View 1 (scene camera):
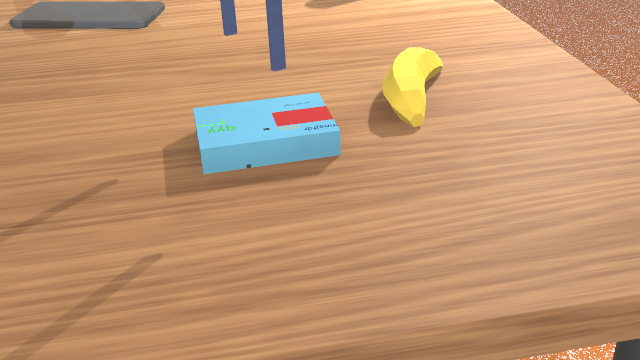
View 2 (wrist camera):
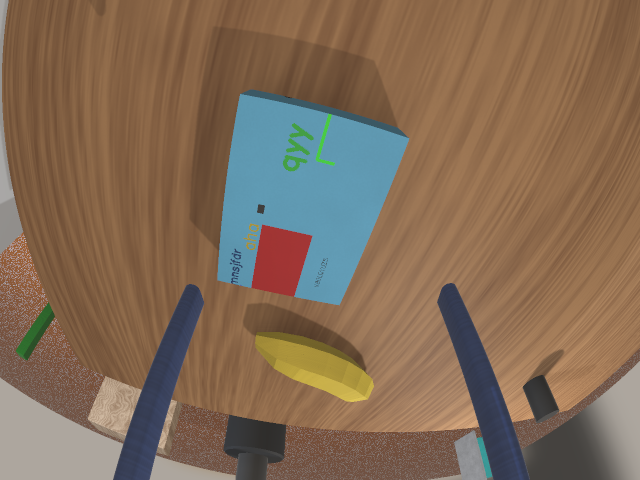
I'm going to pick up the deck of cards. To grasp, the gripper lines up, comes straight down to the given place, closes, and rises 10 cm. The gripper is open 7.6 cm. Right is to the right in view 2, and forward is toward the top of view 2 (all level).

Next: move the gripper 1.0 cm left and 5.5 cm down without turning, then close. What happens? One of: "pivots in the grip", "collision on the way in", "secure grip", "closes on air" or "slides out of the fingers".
secure grip

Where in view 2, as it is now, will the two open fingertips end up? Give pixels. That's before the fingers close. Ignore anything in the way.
[219, 211] and [381, 210]
